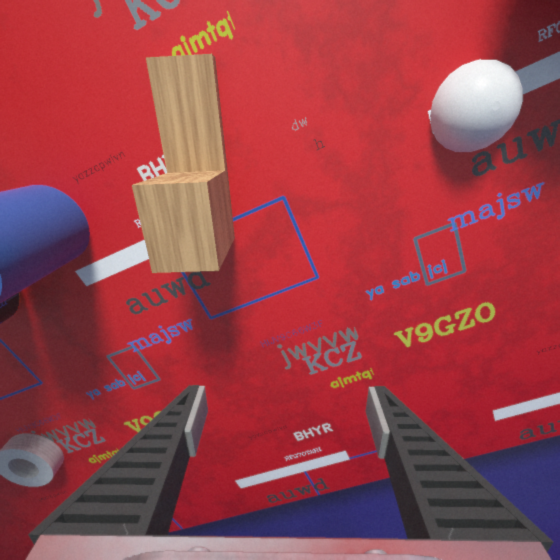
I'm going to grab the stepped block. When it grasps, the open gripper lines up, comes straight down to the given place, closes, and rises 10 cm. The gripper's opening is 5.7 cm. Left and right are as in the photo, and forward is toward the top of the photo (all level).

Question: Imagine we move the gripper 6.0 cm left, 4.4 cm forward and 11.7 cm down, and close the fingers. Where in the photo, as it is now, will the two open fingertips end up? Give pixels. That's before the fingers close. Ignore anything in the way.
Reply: (147, 205) and (236, 204)

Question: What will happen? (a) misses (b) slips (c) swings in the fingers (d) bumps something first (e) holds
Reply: e

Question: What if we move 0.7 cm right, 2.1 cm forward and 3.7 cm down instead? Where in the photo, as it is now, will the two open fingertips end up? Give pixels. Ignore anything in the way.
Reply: (236, 297) and (368, 297)

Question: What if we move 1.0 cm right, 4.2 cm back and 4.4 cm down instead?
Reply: (251, 394) and (358, 395)
